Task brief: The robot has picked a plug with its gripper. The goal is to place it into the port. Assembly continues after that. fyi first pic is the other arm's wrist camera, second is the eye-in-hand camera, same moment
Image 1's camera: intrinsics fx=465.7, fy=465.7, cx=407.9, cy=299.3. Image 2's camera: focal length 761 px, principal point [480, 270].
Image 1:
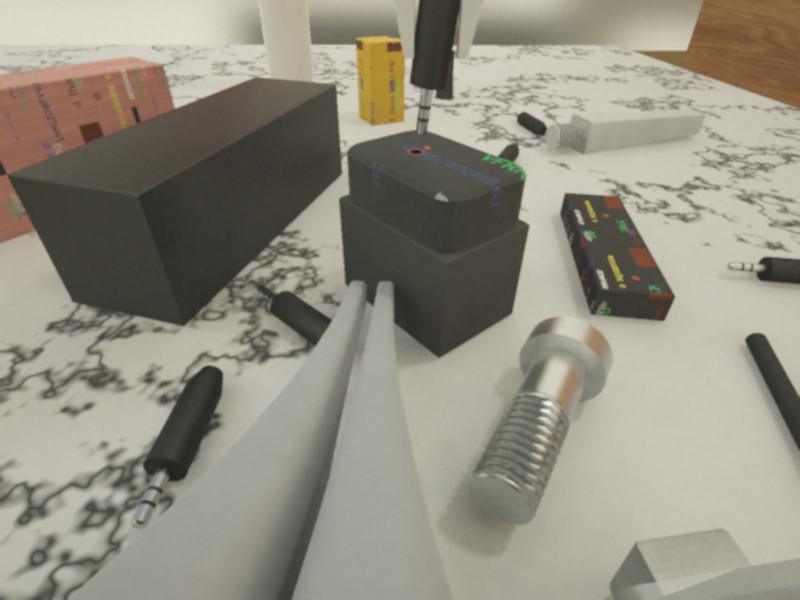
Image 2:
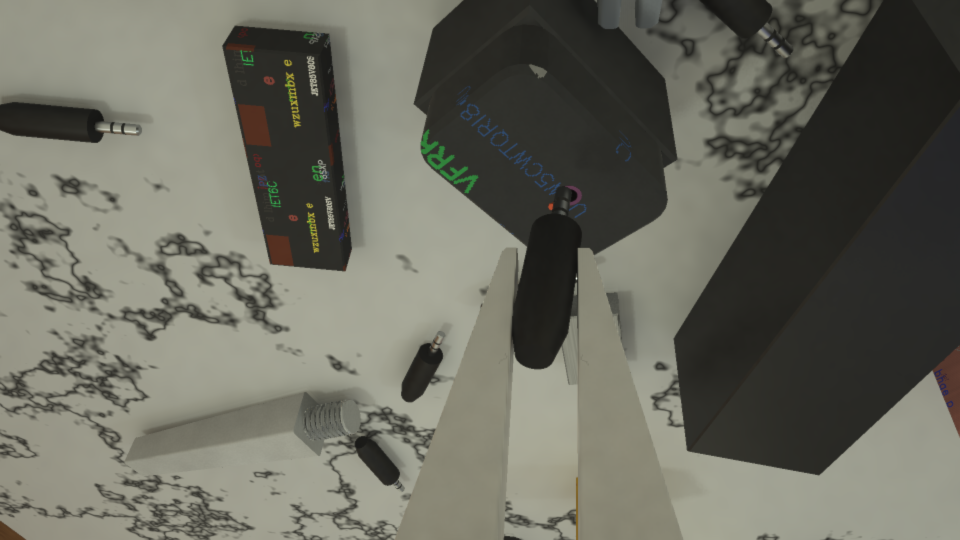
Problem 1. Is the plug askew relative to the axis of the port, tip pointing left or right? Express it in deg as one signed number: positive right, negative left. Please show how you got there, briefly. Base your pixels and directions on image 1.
Tip at [421, 134]
30 mm back along its center line: [437, 18]
If it were straight, that would be at [425, 16]
The difference has a component of 12.1 px right
At about 3.88 px/mm, that's 12.1 / 3.88 = 3.1 mm
Its tail end leans asin(3.1 / 30) = 6° that way, so its tip points left
Answer: -6

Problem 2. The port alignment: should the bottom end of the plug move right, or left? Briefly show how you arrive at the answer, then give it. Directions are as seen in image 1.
Tip at [421, 134], port at [416, 151]
Gap along the axis ≈ 8.1 mm
Pushed straight in, it lands at [420, 161]
Its miss has a component of 4.1 px right
Scale that way ≈ 3.18 px/mm
Offset = 4.1 / 3.18 = 1.3 mm
Answer: Left

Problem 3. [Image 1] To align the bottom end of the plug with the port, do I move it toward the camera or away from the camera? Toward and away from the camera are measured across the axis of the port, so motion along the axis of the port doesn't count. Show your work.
Image 1: tip at [421, 134], port at [416, 151]
Image 2: tip at [563, 191], port at [568, 195]
Let g be the gap along the axis, d the offset away from image 1's camera, and s the offset to the right in image 1
s ≈ 1.3 mm
In image 1 it looks 5.0 mm out along the axis: 0.94 g + 0.33 d = 5.0
In image 2 it looks -1.0 mm out along the axis: 0.65 g + 0.76 d - 0.02 s = -1.0
Solving: g = 8.2 mm, d = -8.3 mm
Answer: Away

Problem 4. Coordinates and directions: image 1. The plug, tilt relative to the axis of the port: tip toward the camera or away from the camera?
Away
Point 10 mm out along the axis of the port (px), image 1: [417, 119]
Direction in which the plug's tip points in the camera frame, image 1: [-0.12, 0.77, 0.63]
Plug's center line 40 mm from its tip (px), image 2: [539, 328]
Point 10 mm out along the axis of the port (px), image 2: [568, 224]
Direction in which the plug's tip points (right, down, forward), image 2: [0.19, -0.68, 0.70]
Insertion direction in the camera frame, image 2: [0.08, -0.72, 0.69]
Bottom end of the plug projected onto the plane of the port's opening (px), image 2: [564, 167]
